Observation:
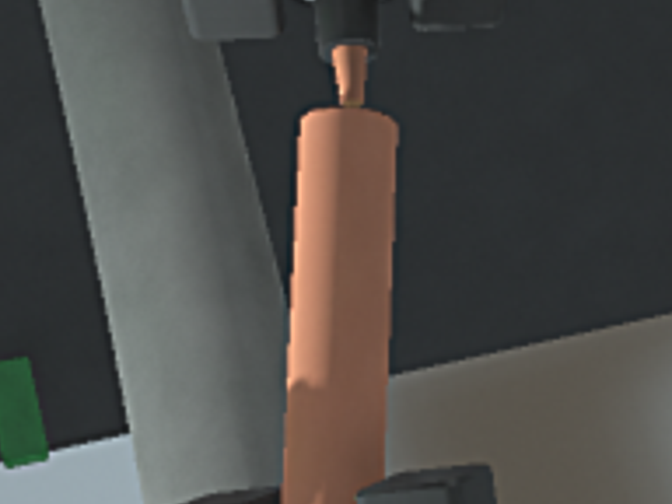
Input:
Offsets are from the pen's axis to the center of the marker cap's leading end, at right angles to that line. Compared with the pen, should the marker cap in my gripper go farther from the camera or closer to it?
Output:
It should go farther from the camera.
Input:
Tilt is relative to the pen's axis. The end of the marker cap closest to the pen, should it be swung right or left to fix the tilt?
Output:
It should be swung left.
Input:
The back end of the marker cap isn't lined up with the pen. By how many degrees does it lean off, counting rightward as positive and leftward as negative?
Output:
-6°
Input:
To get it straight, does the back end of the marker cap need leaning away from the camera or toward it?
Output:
Toward the camera
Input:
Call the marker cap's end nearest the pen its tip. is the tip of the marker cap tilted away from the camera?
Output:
no
